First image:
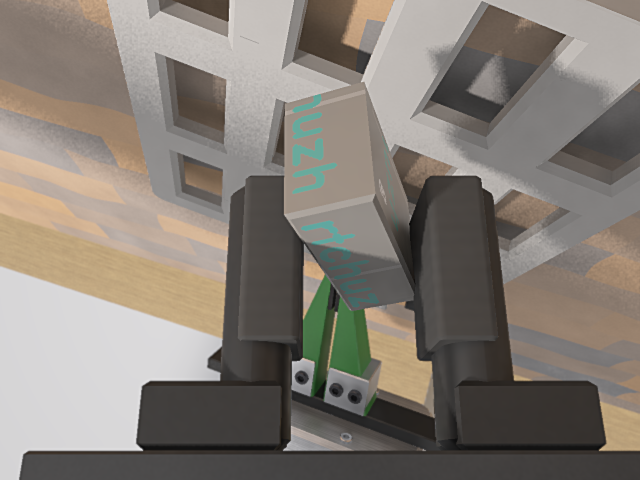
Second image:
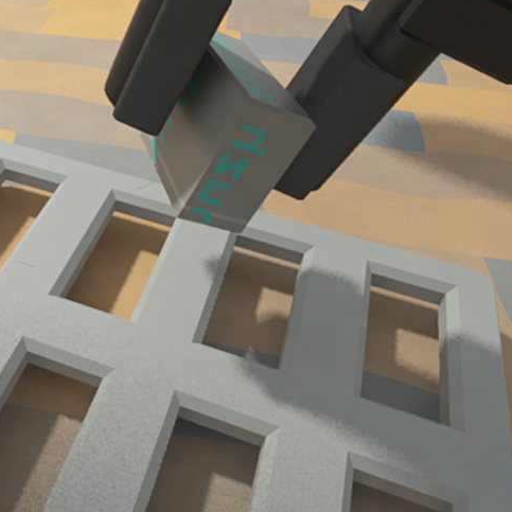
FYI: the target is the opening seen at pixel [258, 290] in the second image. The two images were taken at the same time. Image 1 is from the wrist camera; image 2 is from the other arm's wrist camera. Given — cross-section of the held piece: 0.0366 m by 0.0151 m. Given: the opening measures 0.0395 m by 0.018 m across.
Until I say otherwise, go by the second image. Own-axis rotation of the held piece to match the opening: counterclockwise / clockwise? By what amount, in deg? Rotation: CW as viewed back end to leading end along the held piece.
31 degrees clockwise
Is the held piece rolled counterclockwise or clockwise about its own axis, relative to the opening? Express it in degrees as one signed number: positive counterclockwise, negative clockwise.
31
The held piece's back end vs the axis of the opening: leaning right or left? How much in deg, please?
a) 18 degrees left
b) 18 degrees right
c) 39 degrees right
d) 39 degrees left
b
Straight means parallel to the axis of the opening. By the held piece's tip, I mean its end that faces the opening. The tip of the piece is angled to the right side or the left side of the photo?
It is angled to the left side.
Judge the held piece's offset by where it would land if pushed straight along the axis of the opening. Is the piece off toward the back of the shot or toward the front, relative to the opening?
Toward the back
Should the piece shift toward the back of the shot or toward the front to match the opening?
Toward the front
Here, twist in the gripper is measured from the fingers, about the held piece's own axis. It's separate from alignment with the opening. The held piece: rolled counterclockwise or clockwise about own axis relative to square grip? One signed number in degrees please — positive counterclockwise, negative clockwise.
19
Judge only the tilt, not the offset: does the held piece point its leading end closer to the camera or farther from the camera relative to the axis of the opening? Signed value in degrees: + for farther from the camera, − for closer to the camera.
-14
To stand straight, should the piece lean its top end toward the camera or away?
toward
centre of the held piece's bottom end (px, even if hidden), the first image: (352, 153)
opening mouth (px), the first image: (485, 87)
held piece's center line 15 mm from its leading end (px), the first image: (356, 212)
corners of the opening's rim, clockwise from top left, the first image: (487, 11), (573, 46), (484, 143), (419, 118)
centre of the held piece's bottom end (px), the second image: (181, 175)
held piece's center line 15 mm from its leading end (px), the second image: (216, 116)
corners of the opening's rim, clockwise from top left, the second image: (239, 229), (306, 248), (282, 365), (202, 338)
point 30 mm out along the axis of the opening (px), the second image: (292, 194)
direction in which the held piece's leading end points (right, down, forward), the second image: [-0.40, 0.73, 0.56]
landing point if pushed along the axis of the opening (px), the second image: (166, 263)
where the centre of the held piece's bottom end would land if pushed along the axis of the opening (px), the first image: (388, 50)
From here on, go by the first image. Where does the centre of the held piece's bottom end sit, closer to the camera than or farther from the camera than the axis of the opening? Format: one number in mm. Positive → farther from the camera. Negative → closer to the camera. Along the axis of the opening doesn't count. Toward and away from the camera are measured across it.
-3.4
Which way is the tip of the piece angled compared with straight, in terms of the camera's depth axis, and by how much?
Away from the camera, 12°
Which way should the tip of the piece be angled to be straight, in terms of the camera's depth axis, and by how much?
Toward the camera, 12°
